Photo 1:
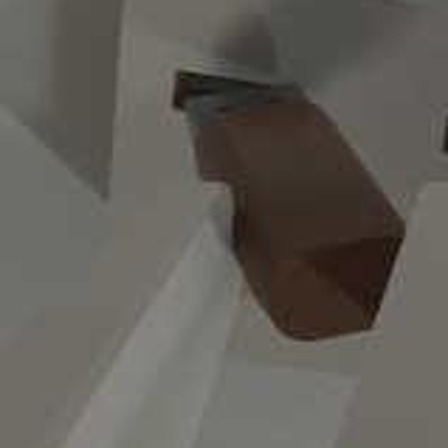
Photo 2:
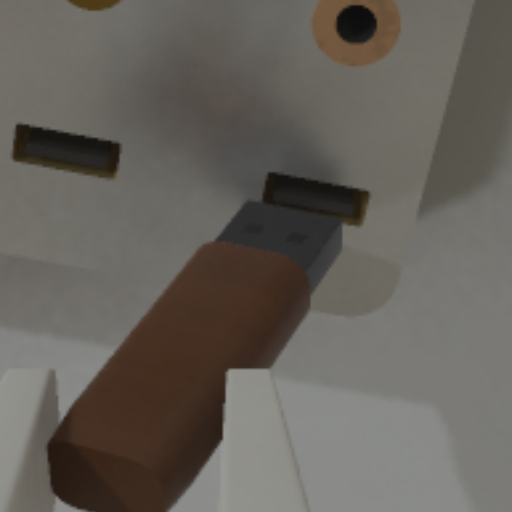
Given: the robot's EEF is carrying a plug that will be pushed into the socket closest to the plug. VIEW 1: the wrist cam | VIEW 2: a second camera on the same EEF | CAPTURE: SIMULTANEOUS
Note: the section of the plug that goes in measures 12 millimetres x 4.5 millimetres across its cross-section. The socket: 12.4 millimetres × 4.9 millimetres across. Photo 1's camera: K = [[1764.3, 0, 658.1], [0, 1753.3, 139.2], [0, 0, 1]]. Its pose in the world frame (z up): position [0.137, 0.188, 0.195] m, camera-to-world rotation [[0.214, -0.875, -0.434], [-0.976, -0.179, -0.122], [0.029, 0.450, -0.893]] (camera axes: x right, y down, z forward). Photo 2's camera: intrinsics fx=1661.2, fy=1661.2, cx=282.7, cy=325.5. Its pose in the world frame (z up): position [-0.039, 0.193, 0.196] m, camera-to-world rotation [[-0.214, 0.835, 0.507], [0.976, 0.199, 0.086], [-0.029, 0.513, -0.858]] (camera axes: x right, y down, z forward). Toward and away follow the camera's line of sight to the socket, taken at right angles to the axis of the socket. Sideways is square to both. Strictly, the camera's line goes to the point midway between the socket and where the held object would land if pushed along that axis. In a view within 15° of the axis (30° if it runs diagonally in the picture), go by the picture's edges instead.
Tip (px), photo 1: (243, 109)
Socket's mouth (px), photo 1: (230, 98)
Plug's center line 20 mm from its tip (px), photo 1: (280, 173)
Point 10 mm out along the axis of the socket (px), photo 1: (212, 139)
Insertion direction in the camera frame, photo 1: [-0.03, -0.45, 0.89]
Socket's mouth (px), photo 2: (315, 199)
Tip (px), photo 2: (294, 224)
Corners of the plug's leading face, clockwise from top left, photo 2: (246, 198), (343, 218), (343, 250), (248, 230)
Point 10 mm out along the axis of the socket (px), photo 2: (314, 239)
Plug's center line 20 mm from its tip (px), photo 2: (224, 319)
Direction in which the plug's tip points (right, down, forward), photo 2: [0.38, -0.56, 0.74]
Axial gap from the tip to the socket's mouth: 4.7 mm
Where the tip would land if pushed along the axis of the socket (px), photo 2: (295, 206)
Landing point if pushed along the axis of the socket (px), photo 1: (251, 90)

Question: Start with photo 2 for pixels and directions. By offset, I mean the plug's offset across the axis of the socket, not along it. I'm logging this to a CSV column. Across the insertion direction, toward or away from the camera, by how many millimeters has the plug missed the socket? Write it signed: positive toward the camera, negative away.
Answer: -1.0

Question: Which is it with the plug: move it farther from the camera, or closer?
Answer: Move it closer to the camera, 1.0 mm.

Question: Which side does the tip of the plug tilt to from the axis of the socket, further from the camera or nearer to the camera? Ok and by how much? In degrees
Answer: 7° nearer

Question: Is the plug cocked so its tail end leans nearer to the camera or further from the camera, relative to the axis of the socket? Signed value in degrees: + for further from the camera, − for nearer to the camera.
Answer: 7

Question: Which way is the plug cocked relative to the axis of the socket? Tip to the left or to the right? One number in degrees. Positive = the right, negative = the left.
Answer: 21

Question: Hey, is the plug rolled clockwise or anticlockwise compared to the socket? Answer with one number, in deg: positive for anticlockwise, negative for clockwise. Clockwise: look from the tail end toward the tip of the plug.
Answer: 11

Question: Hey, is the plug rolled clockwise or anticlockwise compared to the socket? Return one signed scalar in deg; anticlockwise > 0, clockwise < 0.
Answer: 11

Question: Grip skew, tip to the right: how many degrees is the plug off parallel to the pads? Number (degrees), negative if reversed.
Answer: 23

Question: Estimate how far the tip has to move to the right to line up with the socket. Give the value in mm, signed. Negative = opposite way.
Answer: 2.3

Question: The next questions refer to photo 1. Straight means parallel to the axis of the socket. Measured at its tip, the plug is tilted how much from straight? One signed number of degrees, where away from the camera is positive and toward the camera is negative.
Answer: +15°

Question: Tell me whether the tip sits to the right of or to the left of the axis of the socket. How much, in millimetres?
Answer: 1.7 mm right

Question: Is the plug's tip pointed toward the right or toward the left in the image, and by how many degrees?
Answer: Toward the left, 16°

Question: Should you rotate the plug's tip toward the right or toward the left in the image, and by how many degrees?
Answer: Toward the right, 16°
